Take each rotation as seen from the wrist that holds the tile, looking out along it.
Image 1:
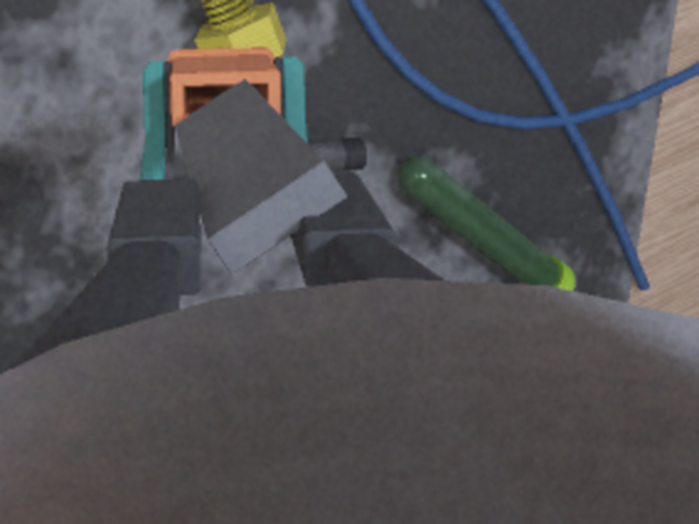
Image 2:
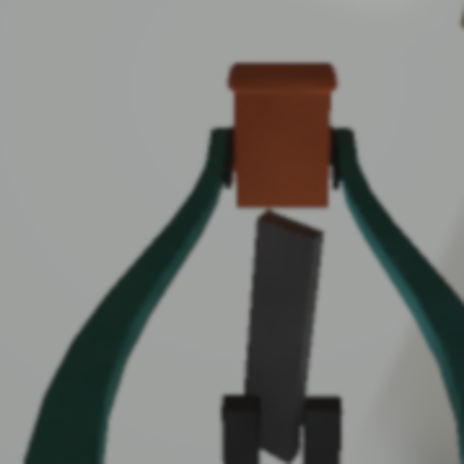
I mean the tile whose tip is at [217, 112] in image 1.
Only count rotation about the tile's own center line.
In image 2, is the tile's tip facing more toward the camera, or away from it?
toward

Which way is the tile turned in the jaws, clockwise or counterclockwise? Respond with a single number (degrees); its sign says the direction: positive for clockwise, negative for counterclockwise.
-31

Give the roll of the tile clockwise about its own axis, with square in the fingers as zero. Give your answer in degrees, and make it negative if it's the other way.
-31
